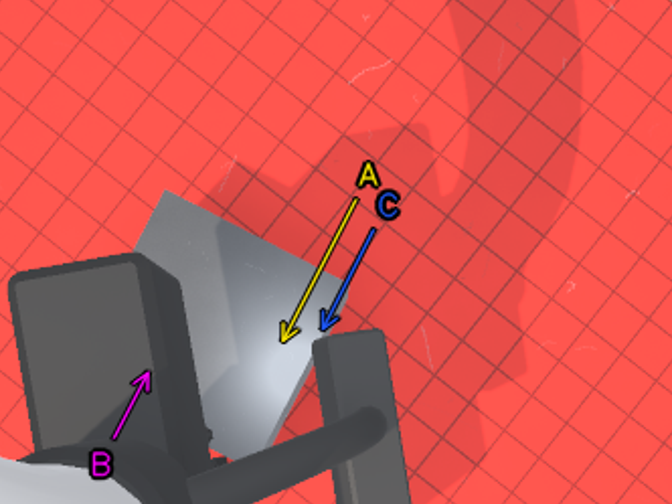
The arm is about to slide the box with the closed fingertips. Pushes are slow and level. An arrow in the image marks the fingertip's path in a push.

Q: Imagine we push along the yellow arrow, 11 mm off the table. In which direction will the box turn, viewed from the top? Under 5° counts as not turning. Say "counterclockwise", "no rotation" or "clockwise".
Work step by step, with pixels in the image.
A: The push goes from [356, 199] to [283, 340].
In the image, it goes mostly down.
The center of mass is at [217, 333]. Projected to the push's height, it's at [222, 336].
The push's line passes right of the center of mass.
Pushing down, right of the center of mass, turns it clockwise.
Answer: clockwise
